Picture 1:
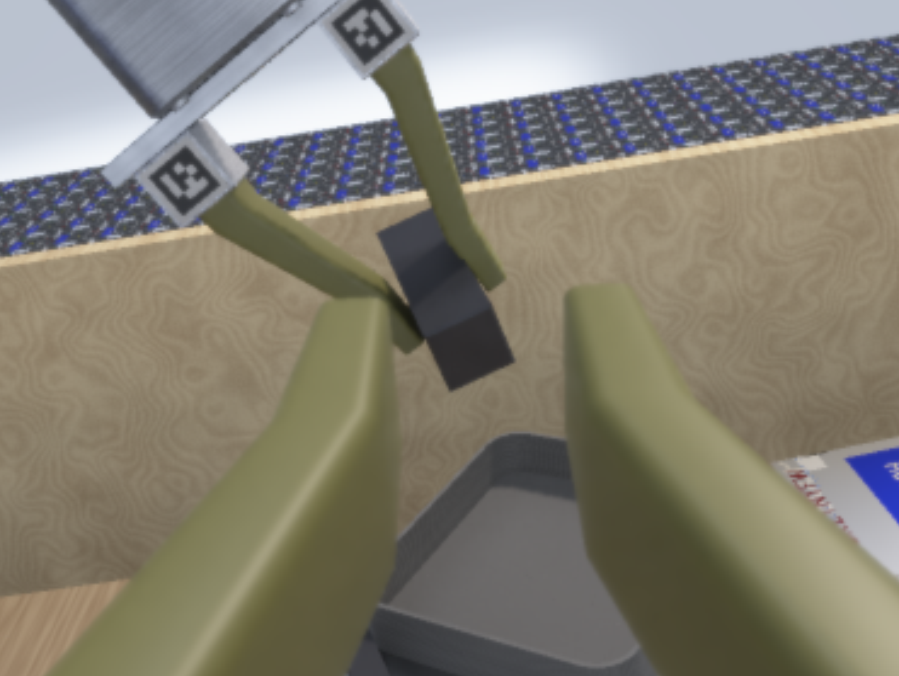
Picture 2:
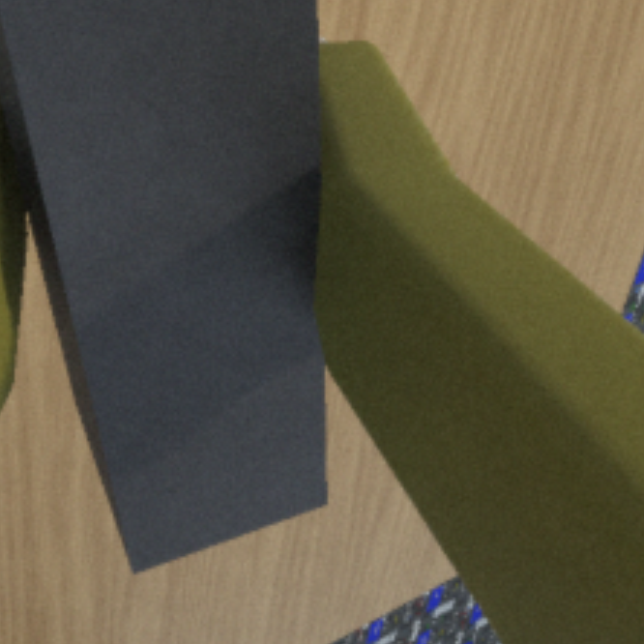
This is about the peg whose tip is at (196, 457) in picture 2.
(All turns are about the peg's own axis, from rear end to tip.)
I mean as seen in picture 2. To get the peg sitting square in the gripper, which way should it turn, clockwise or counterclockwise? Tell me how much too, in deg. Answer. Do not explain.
clockwise, 16.2 deg
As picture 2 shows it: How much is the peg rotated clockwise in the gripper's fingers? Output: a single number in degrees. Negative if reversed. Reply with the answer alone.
-16.2
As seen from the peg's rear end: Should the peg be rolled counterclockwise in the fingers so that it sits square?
no
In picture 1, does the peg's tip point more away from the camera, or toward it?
toward
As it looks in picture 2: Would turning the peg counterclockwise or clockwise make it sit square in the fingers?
clockwise
